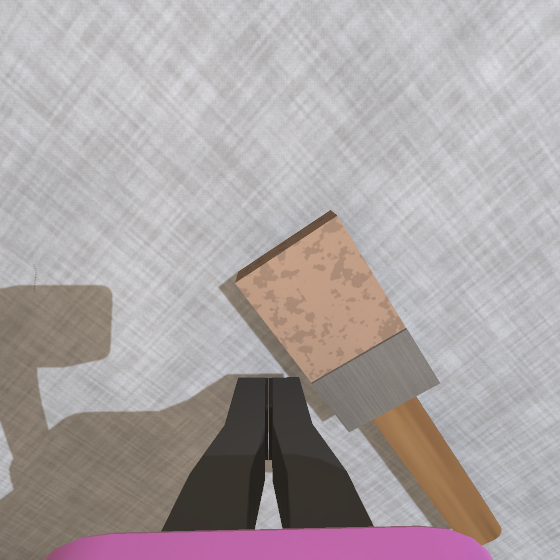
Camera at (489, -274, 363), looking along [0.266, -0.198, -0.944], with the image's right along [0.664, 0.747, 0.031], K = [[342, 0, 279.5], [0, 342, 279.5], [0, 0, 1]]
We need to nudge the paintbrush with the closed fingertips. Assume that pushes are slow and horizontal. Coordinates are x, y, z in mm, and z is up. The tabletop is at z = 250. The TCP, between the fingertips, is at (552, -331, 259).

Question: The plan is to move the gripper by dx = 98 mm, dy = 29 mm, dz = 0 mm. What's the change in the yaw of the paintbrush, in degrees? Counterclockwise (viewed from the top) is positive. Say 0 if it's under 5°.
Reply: 11
